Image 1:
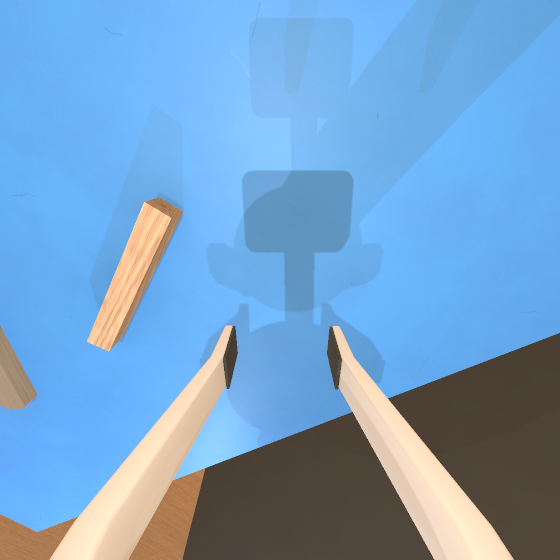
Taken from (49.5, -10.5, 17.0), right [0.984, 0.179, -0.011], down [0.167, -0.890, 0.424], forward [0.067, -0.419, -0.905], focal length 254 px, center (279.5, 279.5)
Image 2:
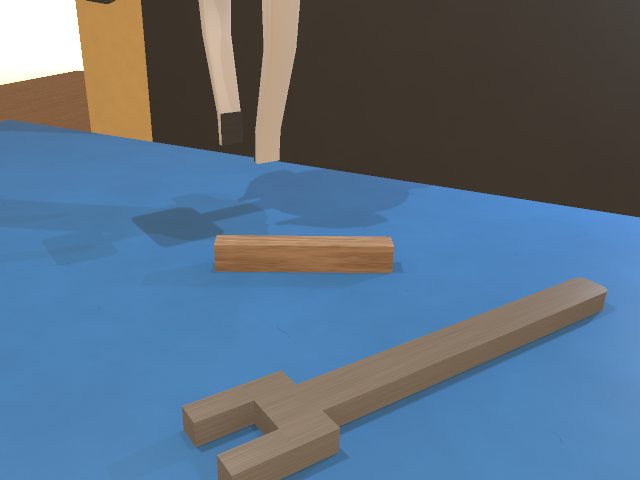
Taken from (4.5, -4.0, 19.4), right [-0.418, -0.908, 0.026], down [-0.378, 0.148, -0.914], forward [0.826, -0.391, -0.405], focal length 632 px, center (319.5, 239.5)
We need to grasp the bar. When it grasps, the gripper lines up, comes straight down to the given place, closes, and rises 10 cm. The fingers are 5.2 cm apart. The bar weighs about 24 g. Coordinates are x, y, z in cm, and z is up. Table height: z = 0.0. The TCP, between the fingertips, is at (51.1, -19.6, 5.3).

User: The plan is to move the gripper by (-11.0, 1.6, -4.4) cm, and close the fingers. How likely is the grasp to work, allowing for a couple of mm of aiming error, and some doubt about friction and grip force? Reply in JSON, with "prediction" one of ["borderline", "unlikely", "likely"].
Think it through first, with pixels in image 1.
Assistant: Open fingertips: (88, 254) and (165, 254)
Their height above the table: 0.9 cm
Way in: a finger hits the bar at (156, 246).
Answer: {"prediction": "unlikely"}

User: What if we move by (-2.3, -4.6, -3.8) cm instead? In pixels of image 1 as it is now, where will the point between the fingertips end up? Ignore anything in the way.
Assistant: (243, 351)

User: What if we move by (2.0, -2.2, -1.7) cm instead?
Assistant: (306, 354)

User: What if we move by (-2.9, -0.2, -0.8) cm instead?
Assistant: (233, 325)

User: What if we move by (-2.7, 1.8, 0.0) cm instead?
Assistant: (237, 304)

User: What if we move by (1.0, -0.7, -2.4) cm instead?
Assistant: (295, 327)

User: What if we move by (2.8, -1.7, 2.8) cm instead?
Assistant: (330, 409)

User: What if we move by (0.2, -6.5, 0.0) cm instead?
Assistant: (267, 416)
